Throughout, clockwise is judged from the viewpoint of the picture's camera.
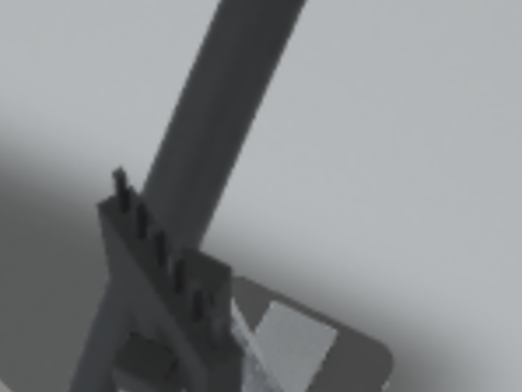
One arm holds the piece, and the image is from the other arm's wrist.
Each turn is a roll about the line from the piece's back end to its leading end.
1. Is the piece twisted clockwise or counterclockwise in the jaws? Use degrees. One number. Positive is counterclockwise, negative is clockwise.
-30
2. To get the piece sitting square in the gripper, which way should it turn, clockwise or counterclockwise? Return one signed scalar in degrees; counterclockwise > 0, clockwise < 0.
30
